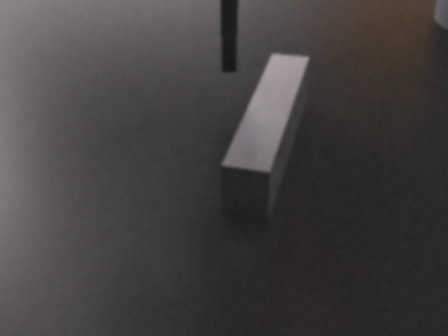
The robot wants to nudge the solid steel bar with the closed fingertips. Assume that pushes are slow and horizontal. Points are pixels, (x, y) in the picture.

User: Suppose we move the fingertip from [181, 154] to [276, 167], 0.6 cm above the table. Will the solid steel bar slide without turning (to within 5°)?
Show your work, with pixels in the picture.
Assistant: In the picture, it goes mostly right.
The center of mass is at [270, 127]. Projected to the push's height, it's at [269, 142].
The push's line passes below the center of mass.
Pushing right, below the center of mass, turns it counterclockwise.
Answer: No.
